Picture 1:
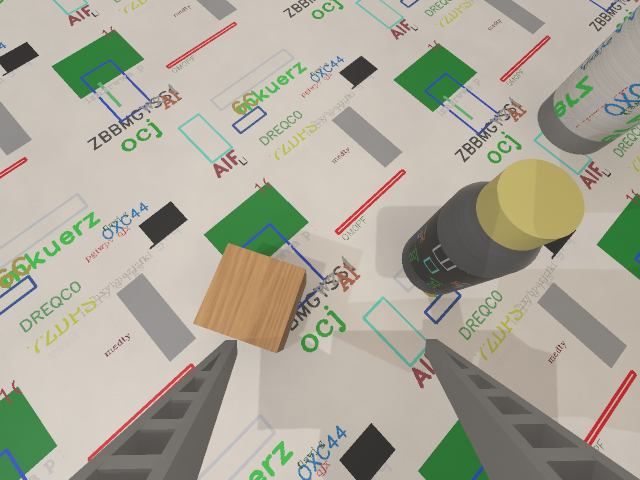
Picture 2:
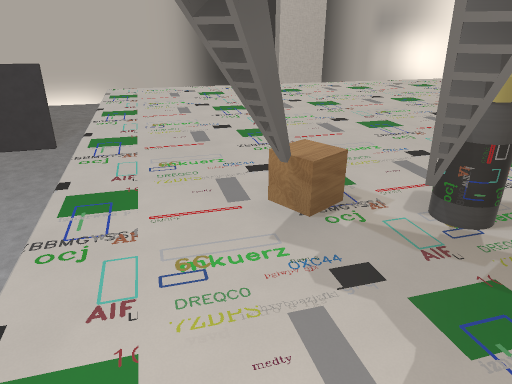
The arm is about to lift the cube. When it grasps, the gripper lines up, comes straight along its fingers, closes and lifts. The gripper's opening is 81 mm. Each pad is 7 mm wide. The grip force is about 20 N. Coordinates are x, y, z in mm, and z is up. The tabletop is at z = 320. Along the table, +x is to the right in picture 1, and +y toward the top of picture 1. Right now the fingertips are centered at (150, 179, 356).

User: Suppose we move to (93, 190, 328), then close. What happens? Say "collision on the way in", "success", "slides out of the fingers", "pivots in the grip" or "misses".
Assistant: slides out of the fingers
